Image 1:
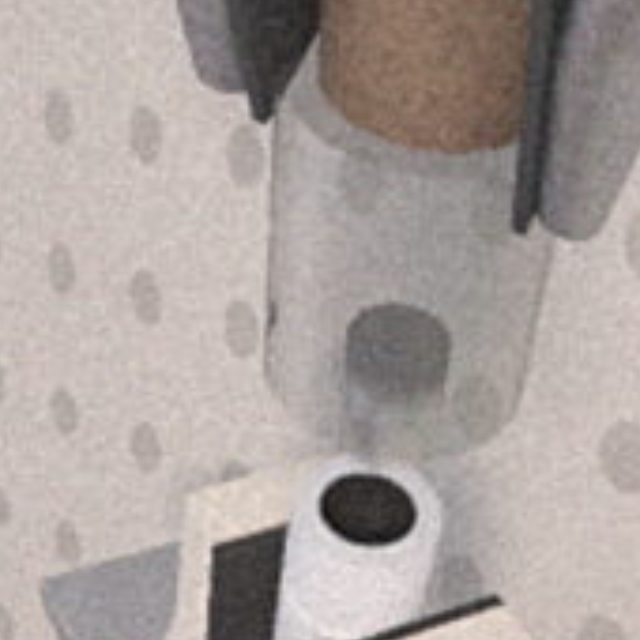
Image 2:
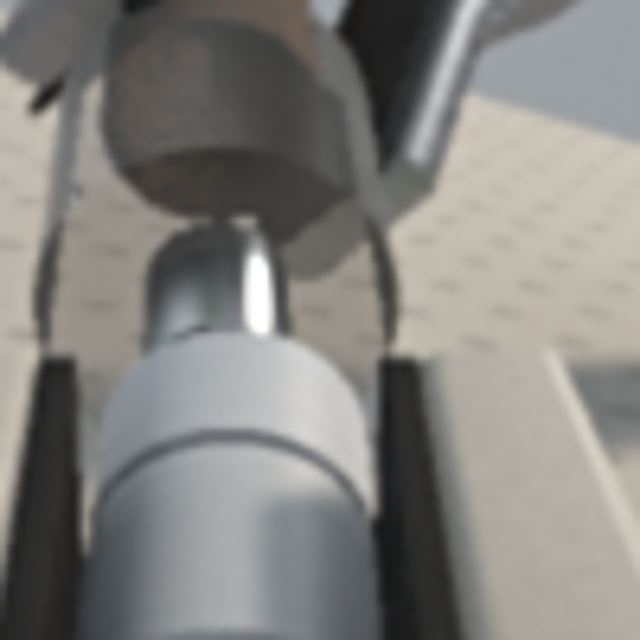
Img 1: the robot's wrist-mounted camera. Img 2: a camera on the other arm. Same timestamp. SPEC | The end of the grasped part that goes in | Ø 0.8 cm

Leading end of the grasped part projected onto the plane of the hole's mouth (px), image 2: [214, 462]
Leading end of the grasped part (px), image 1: [386, 439]
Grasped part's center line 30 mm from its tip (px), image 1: [428, 117]
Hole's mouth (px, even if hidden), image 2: [233, 443]
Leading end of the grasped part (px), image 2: [217, 387]
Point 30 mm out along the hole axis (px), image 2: [239, 184]
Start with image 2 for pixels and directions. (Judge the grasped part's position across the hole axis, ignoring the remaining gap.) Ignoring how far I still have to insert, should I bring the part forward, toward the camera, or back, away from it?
I should bring it forward.
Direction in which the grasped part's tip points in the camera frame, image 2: [0.01, 0.30, -0.95]
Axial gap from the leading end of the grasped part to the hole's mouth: 7.2 mm
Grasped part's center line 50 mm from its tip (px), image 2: [211, 20]
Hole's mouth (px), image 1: [368, 509]
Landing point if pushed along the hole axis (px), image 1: [374, 498]
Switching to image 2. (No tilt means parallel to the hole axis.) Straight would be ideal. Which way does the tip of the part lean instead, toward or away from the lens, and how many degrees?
Away from the lens, 2°
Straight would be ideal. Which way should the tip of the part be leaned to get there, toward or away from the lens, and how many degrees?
Toward the lens, 2°
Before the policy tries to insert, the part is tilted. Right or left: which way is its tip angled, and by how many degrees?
Right, 2 degrees
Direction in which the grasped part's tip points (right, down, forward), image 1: [-0.17, 0.62, 0.76]
